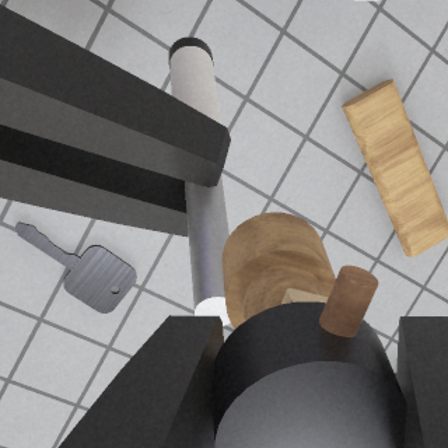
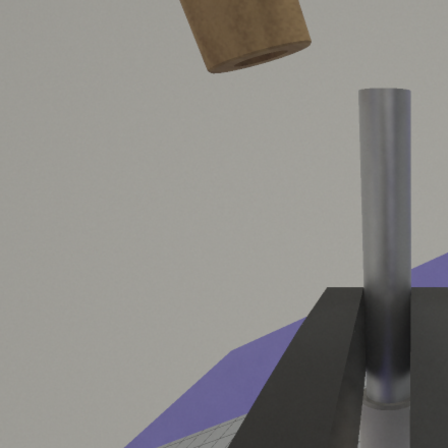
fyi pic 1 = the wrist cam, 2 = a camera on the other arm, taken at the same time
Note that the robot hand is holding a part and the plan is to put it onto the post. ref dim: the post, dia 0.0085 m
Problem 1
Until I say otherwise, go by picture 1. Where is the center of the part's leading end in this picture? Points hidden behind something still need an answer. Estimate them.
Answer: (273, 259)
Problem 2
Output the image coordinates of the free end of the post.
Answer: (217, 312)
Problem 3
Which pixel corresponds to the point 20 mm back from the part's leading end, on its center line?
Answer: (287, 321)
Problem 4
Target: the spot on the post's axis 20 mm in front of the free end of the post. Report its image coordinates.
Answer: (225, 397)
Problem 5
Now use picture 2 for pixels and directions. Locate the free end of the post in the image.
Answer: (384, 90)
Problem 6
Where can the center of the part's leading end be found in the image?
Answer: (261, 58)
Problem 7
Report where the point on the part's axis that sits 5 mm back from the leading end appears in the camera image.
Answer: (249, 25)
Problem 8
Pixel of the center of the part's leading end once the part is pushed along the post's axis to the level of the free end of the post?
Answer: (263, 93)
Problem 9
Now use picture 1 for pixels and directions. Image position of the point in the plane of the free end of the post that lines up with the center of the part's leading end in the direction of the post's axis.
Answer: (269, 238)
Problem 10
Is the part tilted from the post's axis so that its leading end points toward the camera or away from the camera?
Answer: Away
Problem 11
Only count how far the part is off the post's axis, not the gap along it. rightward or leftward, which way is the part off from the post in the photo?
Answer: rightward
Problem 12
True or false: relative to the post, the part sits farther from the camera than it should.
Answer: False
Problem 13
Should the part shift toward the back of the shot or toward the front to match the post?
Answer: Toward the back
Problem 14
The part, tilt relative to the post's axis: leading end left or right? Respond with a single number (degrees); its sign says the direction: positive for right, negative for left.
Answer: 0
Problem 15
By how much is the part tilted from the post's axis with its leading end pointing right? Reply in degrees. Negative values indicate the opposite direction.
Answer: 0
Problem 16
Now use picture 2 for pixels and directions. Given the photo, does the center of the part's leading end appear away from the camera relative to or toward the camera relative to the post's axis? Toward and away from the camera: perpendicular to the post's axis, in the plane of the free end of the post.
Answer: Away
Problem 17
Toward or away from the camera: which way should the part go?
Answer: Toward the camera
